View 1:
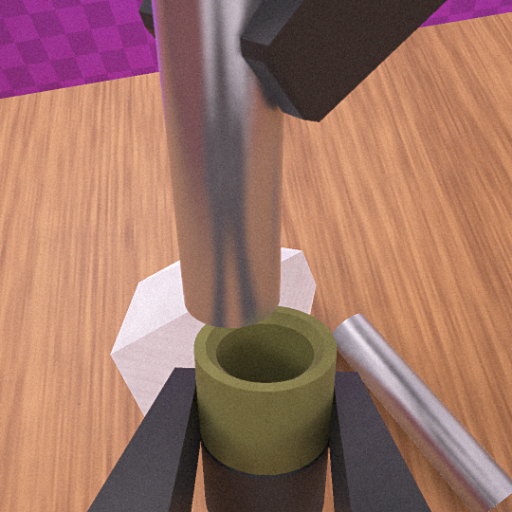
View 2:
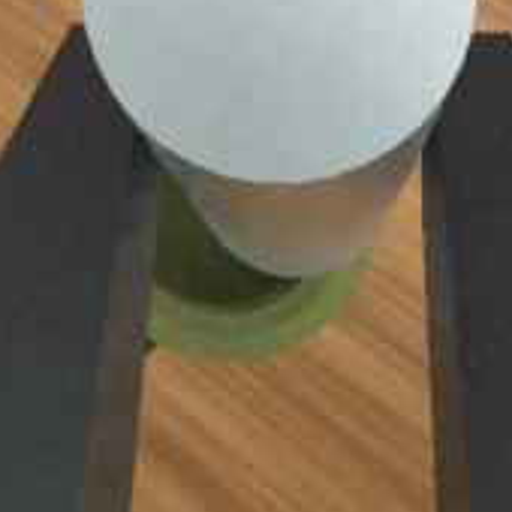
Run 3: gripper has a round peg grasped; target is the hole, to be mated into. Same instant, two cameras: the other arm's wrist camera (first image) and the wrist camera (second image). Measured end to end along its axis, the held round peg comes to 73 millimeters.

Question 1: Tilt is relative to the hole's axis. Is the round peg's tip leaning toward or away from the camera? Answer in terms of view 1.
It's leaning away from the camera.
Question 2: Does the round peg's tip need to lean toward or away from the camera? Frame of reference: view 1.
It needs to lean toward the camera.
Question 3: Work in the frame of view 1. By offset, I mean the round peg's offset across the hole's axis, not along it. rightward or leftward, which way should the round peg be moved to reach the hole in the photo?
rightward
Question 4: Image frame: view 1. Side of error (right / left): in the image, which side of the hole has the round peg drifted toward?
Left
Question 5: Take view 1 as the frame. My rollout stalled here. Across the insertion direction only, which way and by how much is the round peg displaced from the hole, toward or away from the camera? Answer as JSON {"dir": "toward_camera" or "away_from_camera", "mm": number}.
{"dir": "away_from_camera", "mm": 1.9}
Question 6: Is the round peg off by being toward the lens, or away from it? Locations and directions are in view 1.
Away from the lens, 1.9 mm.
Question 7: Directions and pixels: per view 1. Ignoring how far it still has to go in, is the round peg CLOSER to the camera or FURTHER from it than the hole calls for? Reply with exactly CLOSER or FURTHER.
FURTHER
